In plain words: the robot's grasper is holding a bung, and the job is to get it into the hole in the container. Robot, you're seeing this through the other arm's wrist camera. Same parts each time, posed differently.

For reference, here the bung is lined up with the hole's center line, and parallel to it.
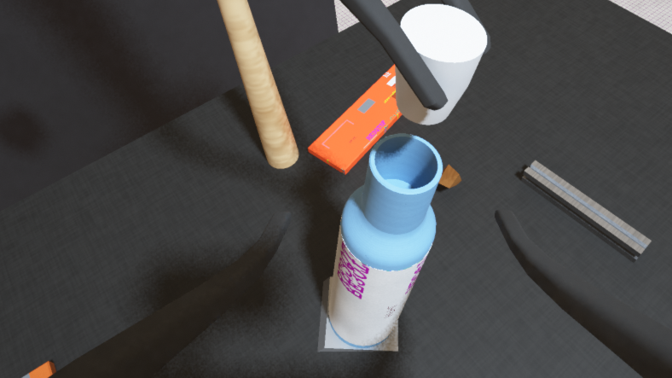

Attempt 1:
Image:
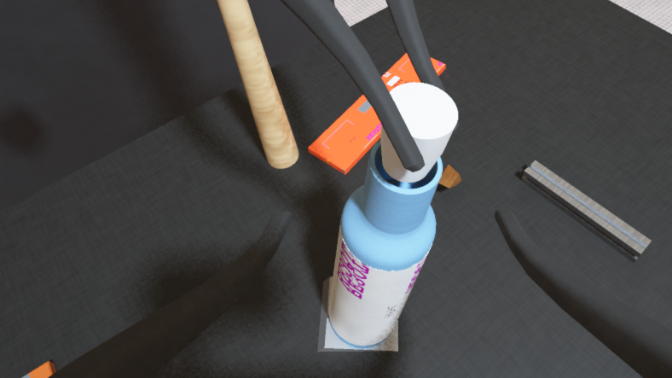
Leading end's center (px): (406, 162)

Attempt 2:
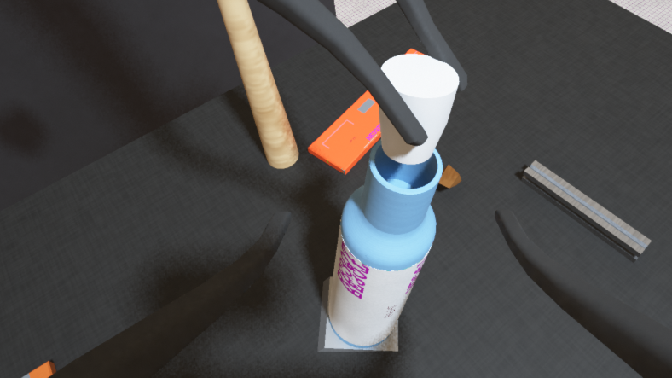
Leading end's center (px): (407, 146)

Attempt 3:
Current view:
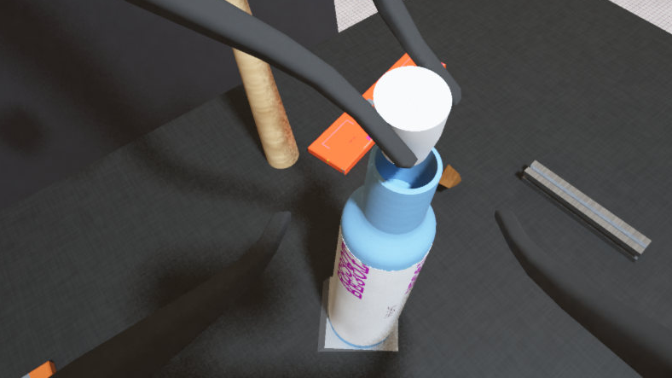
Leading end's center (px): (405, 144)

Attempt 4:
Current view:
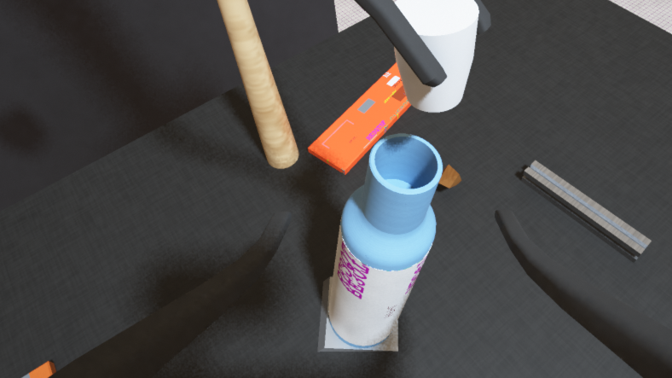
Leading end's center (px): (434, 93)
